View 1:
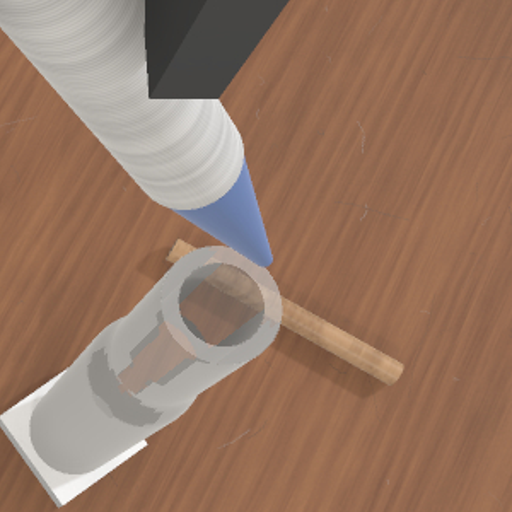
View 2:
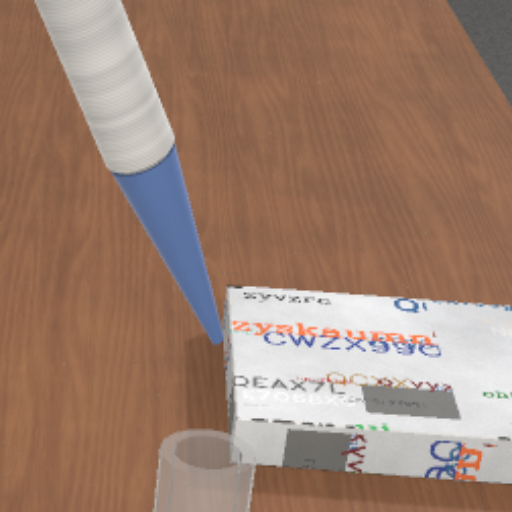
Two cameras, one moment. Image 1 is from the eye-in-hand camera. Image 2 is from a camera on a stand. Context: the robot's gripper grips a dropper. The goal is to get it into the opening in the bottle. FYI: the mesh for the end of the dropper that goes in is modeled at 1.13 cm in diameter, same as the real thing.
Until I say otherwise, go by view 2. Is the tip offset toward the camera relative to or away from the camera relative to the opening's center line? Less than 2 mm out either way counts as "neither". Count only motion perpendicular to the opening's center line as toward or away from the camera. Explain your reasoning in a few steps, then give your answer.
View 2: tip at [217, 340], opening at [208, 452]
View 1: tip at [264, 259], opening at [221, 304]
Let g be the gap along the axis, d the offset away from view 2's camera, and s the offset to the right in view 2
s ≈ -0.7 mm
In view 2 it looks 20.0 mm out along the axis: 0.88 g + 0.48 d = 20.0
In view 1 it looks 8.2 mm out along the axis: 0.34 g + 0.91 d + 0.25 s = 8.2
Solving: g = 22.2 mm, d = 0.9 mm
=> neither
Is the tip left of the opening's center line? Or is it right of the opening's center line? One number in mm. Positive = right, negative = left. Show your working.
Tip at [217, 340], opening at [208, 452]
Gap along the axis ≈ 22.3 mm
Pushed straight in, it lands at [204, 449]
Its miss has a component of 3.8 px left
Scale that way ≈ 5.39 px/mm
Offset = 3.8 / 5.39 = 0.7 mm
=> -0.7
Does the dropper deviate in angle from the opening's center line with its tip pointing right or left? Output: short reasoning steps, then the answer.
Tip at [217, 340]
50 mm back along its center line: [118, 99]
If it were straight, that would be at [251, 56]
The difference has a component of 125.8 px left
At about 6.26 px/mm, that's 125.8 / 6.26 = 20.1 mm
Its tail end leans asin(20.1 / 50) = 24° that way, so its tip points right
=> right
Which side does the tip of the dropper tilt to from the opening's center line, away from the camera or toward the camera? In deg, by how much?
away, 14°
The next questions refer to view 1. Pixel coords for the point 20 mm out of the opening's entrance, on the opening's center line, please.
[260, 271]
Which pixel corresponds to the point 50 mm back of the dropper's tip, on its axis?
[165, 126]
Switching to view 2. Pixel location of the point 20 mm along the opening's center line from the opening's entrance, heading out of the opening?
[220, 354]
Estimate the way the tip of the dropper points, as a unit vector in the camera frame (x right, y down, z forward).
[0.37, 0.66, 0.66]
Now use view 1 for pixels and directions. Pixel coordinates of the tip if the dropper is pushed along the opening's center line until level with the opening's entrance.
[220, 296]
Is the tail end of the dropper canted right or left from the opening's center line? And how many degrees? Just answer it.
left, 27°
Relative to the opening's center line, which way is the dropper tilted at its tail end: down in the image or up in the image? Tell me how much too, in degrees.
up, 3°
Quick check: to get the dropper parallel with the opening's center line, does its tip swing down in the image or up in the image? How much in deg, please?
up, 3°
